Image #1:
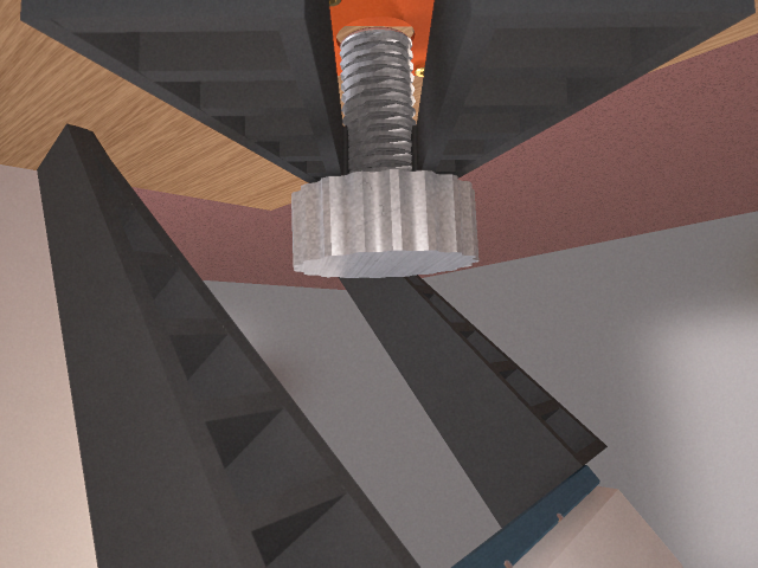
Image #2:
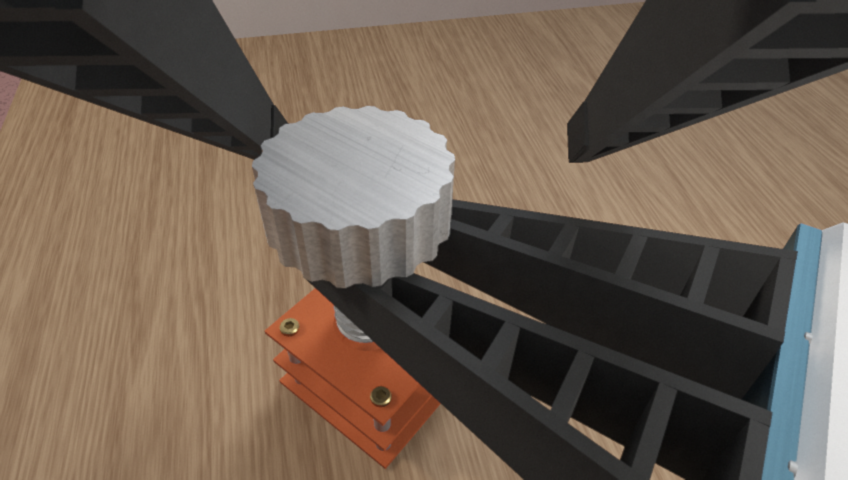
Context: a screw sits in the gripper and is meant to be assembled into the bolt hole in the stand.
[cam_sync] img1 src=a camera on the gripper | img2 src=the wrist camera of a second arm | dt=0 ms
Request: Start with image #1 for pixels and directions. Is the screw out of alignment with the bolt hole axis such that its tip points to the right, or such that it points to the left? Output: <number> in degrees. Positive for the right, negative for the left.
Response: 1
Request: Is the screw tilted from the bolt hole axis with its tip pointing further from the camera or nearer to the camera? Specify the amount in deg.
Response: nearer, 1°
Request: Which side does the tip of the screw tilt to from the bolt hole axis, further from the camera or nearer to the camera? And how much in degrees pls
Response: nearer, 1°
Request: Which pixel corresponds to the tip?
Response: (375,43)
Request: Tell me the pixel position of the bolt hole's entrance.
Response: (375,38)
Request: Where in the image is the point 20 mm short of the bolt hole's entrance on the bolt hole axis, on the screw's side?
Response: (380,107)
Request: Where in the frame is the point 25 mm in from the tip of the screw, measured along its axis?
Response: (379,132)
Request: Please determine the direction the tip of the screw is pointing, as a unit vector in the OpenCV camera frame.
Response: [-0.04, -0.99, 0.13]
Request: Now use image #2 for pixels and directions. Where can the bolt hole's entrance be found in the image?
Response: (368,321)
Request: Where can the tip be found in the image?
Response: (367,318)
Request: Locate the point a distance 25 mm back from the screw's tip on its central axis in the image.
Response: (363,263)
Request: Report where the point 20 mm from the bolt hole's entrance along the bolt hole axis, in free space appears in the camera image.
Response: (365,281)
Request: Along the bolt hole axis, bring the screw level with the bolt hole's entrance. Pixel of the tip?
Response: (367,321)
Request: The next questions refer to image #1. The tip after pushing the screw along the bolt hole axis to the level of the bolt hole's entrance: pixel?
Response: (375,38)
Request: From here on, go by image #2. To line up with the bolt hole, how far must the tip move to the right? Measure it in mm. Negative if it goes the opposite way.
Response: 0.1
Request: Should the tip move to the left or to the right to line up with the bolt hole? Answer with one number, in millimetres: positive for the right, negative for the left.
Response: 0.1
